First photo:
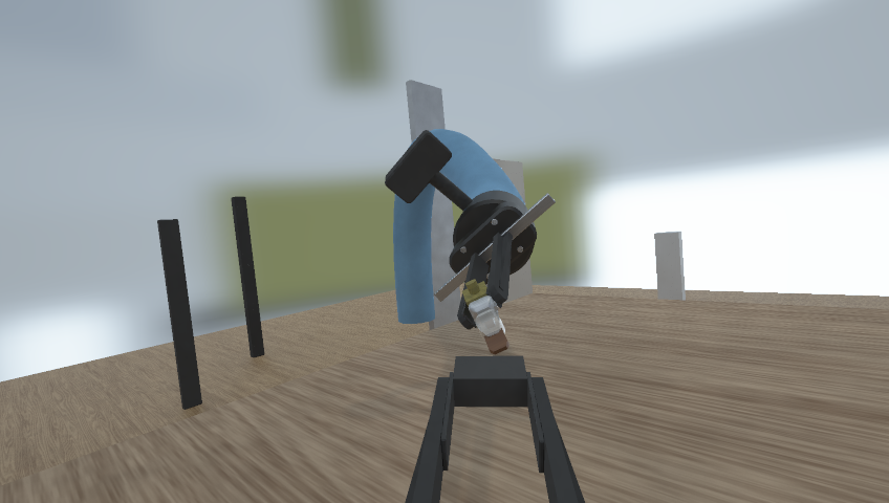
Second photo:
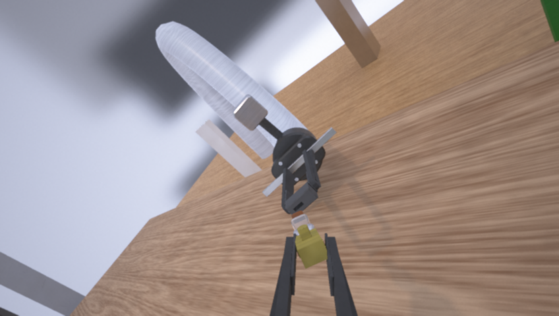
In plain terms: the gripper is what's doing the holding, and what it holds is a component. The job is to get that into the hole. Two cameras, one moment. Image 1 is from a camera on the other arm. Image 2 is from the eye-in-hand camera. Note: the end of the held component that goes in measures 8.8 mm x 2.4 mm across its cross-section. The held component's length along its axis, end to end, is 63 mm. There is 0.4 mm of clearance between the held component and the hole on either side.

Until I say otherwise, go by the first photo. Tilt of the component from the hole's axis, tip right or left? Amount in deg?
9.7° right
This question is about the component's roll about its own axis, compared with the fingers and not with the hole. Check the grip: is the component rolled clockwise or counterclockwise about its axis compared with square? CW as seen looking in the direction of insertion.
counterclockwise
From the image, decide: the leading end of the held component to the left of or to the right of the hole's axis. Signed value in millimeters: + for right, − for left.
1
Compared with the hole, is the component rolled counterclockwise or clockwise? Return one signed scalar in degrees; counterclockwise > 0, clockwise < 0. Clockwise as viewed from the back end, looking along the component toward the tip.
-21.5
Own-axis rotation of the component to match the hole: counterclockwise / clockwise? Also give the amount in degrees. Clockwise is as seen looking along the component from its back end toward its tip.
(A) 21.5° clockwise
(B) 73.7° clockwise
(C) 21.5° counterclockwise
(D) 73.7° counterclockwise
C
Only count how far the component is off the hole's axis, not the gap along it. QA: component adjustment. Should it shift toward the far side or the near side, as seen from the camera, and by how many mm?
Far side, 1 mm
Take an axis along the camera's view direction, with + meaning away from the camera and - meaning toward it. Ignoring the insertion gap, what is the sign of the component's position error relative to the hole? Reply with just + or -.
-
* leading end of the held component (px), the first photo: [500, 350]
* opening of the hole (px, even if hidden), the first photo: [498, 368]
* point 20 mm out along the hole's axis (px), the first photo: [496, 342]
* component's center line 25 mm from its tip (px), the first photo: [489, 323]
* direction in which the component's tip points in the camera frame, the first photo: [0.08, 0.27, -0.96]
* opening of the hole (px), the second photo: [298, 206]
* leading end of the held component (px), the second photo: [296, 213]
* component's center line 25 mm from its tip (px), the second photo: [301, 225]
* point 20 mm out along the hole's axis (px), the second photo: [299, 218]
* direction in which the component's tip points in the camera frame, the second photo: [-0.07, -0.11, 0.99]
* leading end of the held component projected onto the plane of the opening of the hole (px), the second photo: [296, 206]
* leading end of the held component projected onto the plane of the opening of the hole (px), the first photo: [501, 365]
